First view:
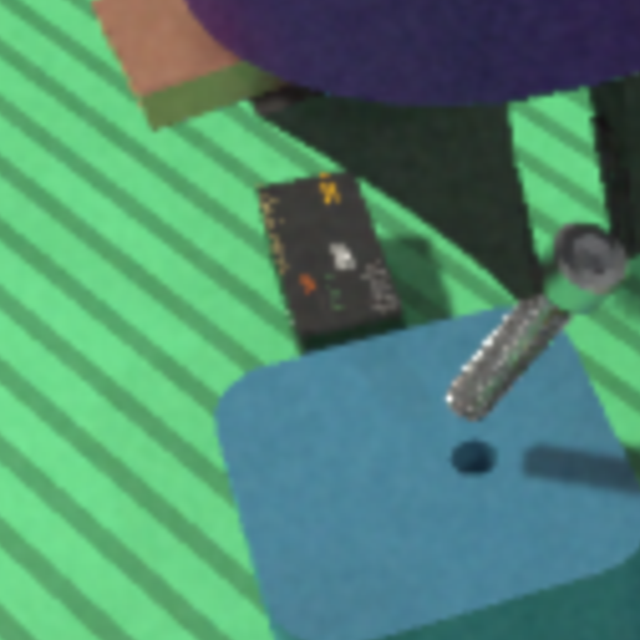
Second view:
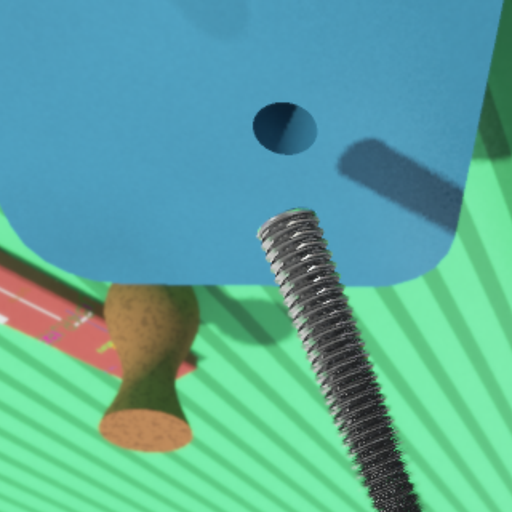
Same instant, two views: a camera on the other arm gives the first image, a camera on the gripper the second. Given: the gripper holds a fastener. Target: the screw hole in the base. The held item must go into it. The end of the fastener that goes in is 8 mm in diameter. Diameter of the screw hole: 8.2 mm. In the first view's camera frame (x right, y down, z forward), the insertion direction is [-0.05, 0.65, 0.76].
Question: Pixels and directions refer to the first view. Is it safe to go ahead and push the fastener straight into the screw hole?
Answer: Not yet. Tilt the fastener's tail end 24 degrees to the left and 17 degrees away from the viewer, pivoting on its leading end. Then guide it straight in.
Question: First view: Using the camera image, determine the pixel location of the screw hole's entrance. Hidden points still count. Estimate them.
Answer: [474, 458]
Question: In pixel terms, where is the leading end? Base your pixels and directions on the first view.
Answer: [467, 401]
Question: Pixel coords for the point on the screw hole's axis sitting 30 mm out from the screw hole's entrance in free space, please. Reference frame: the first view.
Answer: [460, 337]
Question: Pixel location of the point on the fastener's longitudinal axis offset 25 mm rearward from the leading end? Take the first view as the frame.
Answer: [526, 332]
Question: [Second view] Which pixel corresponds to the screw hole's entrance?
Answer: [285, 129]
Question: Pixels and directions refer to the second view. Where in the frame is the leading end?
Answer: [286, 222]
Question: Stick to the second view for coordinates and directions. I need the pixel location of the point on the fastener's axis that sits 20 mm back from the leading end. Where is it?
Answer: [346, 376]
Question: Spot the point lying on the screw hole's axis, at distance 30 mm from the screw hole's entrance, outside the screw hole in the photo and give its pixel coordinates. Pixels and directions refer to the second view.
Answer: [286, 328]
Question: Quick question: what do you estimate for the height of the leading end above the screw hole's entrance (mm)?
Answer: 14.7
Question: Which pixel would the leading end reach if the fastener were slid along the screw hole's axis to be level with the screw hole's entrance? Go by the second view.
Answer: [285, 129]
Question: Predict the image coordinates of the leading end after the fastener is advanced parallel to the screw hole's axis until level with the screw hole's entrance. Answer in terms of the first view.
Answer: [474, 458]
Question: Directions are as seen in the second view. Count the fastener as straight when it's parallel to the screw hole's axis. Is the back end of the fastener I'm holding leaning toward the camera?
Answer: No.
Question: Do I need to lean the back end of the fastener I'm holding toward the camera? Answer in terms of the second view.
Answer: Yes.
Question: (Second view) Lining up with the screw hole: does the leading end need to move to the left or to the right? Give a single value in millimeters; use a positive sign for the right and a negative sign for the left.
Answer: 0.0
